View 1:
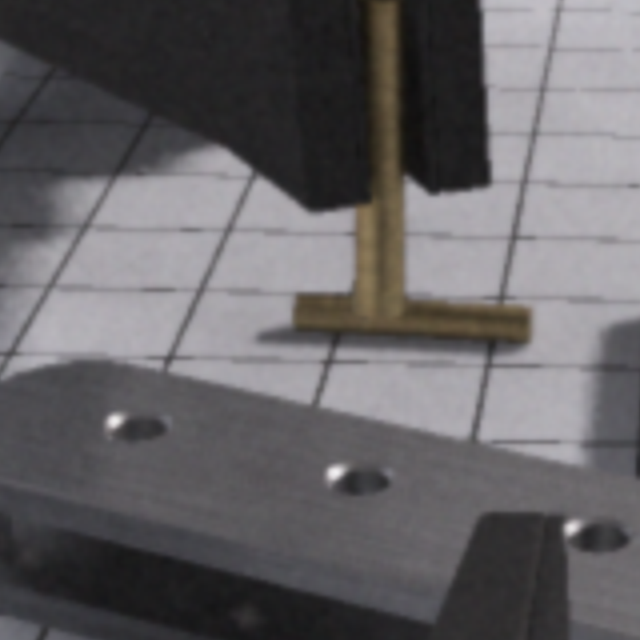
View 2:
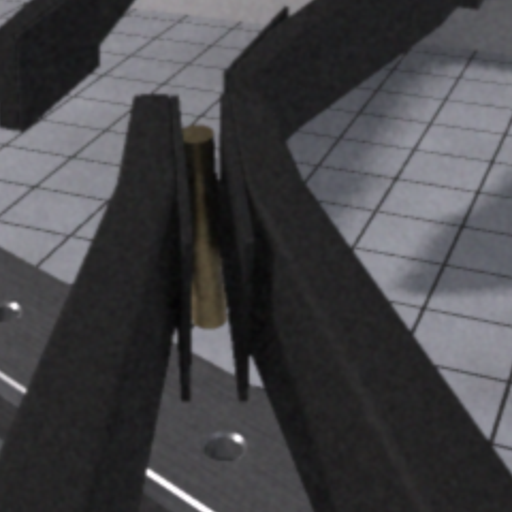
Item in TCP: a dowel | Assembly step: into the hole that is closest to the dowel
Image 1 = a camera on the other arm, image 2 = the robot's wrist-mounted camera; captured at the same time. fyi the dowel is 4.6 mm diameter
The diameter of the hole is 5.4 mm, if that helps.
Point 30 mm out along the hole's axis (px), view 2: [227, 247]
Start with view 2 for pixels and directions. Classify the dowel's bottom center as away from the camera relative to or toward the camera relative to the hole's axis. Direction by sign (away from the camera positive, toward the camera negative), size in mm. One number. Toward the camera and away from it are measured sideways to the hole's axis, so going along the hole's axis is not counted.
2.4
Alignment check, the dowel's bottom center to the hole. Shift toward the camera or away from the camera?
Toward
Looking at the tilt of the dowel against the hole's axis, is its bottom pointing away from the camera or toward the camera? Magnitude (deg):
Away, 7 degrees
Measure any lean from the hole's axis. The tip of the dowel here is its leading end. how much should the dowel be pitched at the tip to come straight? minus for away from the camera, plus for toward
+7°
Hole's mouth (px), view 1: [360, 478]
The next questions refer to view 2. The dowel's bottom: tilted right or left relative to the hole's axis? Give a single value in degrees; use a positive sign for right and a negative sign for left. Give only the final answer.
4
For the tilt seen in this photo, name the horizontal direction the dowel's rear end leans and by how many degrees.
Left, 4°
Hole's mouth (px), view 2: [223, 446]
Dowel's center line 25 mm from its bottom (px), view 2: [197, 154]
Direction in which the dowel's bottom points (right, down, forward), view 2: [0.09, 0.90, 0.43]
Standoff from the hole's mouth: 18.1 mm
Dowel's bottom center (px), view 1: [380, 310]
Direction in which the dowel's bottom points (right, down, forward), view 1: [-0.05, 0.93, 0.36]
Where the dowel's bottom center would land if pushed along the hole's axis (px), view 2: [208, 435]
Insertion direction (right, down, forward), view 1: [-0.03, 0.88, 0.48]
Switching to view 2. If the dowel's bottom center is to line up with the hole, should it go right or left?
Right
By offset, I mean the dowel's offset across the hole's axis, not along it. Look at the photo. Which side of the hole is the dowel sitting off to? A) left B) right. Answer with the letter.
A
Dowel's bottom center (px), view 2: [209, 319]
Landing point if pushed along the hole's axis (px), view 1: [388, 486]
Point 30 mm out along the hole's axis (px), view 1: [343, 178]
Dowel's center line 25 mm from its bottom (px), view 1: [380, 31]
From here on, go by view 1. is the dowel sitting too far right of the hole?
yes
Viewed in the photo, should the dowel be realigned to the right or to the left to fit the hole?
Left
